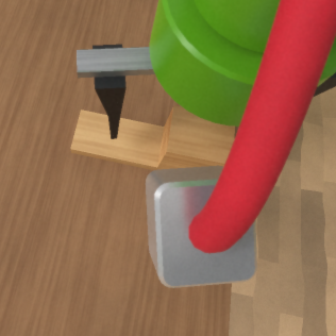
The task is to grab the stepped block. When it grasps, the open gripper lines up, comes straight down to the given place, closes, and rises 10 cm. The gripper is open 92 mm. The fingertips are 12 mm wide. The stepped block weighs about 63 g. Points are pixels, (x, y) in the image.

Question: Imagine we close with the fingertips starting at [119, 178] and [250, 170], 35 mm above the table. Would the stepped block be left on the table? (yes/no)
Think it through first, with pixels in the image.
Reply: Way in: clear.
The fingers overlap it by 19 mm from their tips.
They only catch its edge, so the first finger pushes it aside.
Answer: yes
